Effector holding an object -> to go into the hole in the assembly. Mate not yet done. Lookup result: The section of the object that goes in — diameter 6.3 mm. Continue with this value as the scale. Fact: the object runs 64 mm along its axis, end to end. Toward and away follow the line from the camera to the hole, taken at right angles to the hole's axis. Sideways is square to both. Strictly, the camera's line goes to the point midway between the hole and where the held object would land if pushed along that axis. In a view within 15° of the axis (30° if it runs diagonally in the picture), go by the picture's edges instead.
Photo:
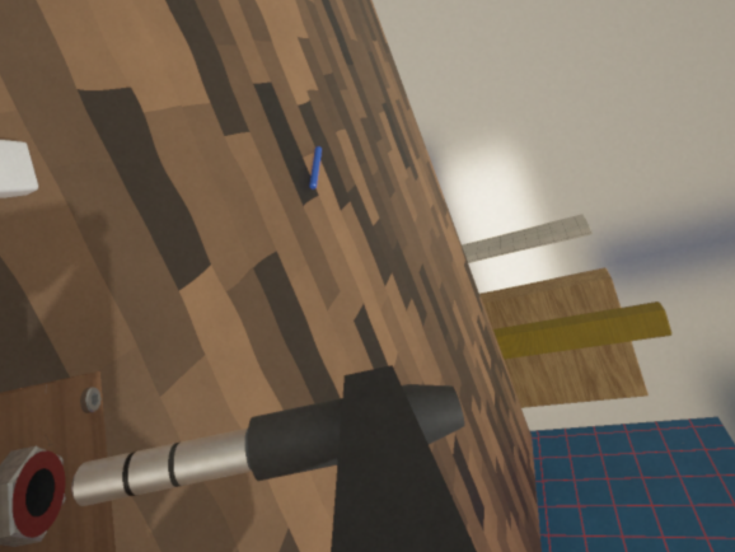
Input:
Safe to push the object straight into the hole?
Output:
Yes. It's lined up and straight, so guide it straight in.
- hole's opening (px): (40, 492)
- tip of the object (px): (80, 484)
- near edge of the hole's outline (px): (25, 495)
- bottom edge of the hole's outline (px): (38, 517)
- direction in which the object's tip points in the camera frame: [-0.98, 0.22, 0.03]
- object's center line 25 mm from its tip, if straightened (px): (226, 454)
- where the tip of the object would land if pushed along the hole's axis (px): (40, 492)
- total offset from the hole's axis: 0 mm
